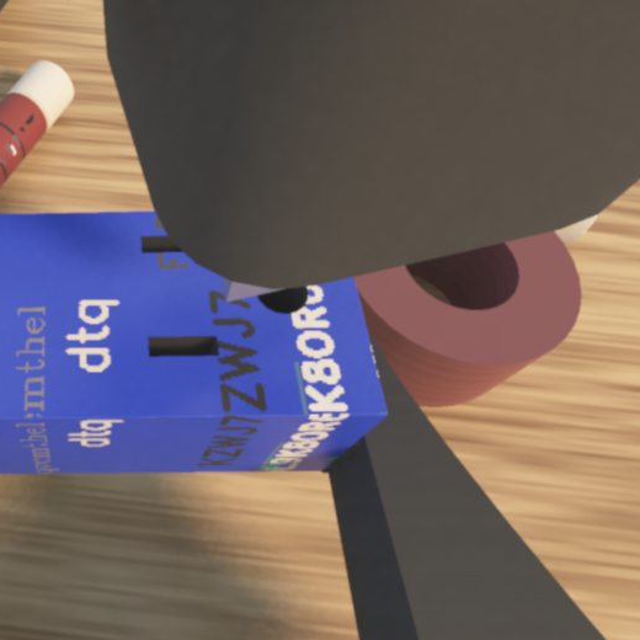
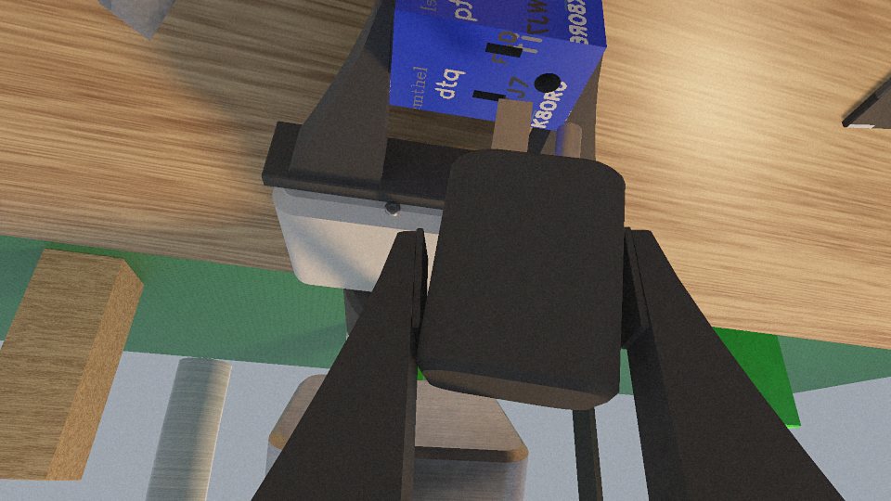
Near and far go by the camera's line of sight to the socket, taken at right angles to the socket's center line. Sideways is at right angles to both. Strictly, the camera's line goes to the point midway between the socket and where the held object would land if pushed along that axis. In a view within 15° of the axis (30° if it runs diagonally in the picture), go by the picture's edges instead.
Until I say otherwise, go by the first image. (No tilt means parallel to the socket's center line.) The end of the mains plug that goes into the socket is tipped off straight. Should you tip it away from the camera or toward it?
toward

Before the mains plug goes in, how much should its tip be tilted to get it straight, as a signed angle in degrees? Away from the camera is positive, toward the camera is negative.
-6°

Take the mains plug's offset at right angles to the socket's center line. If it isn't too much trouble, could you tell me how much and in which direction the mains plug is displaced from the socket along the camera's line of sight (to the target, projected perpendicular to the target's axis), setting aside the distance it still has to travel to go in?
2.2 mm away from the camera

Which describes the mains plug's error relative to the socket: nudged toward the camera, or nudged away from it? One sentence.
It's nudged away from the camera.

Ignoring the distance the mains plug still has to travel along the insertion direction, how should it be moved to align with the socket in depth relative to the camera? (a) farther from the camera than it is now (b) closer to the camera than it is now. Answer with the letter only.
b

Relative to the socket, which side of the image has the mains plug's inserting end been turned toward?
Right

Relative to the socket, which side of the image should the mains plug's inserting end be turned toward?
Left

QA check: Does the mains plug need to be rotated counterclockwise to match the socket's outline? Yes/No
No

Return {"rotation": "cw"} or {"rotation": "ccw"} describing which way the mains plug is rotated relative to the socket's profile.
{"rotation": "ccw"}

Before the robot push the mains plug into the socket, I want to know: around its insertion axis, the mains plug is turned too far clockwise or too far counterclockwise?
Too far counterclockwise

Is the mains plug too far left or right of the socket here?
right
